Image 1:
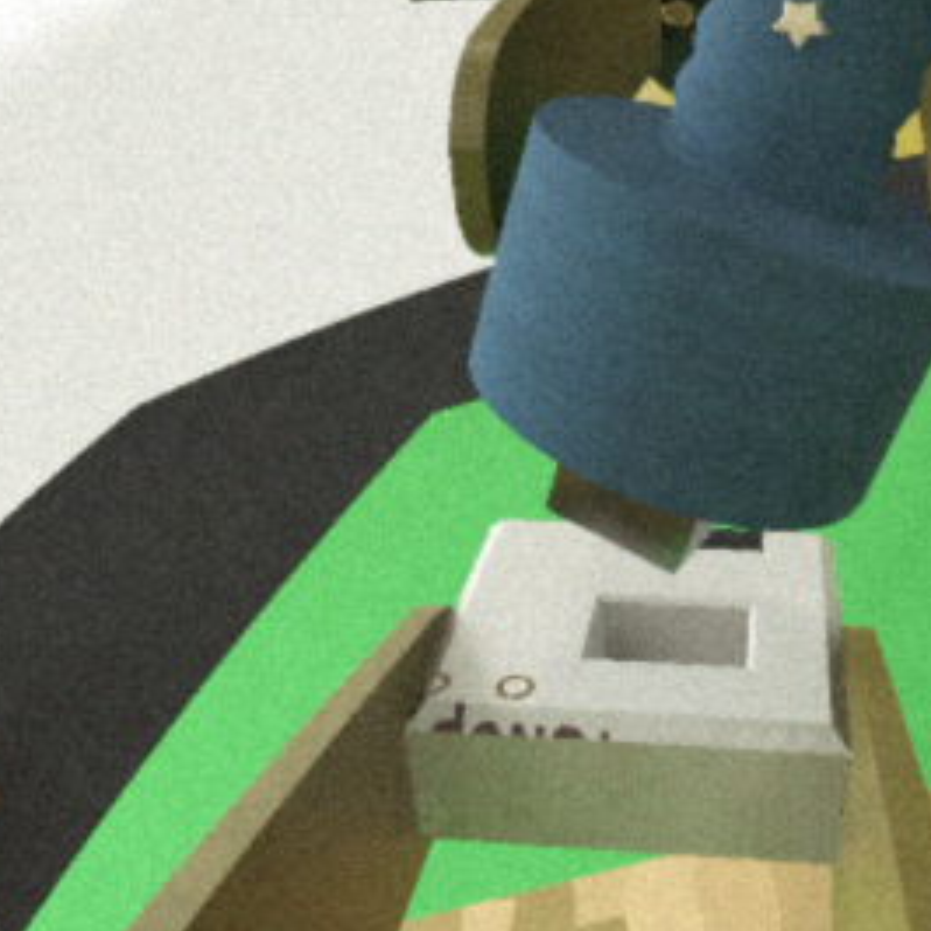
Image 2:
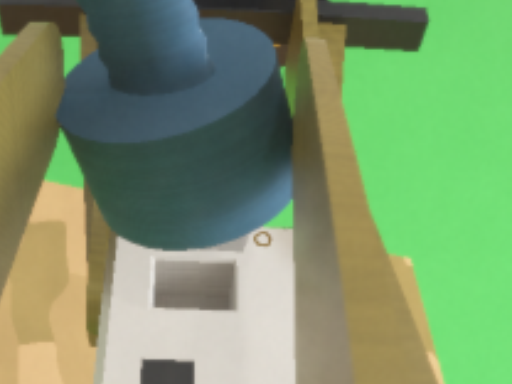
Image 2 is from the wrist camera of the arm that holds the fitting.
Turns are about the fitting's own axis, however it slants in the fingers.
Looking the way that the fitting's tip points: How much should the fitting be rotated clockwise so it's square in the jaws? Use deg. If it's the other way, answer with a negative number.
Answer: -15
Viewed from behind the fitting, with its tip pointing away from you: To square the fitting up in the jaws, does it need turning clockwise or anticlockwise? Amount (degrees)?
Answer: 15° anticlockwise
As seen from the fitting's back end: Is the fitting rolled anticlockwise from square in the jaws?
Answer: no
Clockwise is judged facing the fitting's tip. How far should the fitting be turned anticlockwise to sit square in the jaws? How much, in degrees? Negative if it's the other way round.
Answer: -15
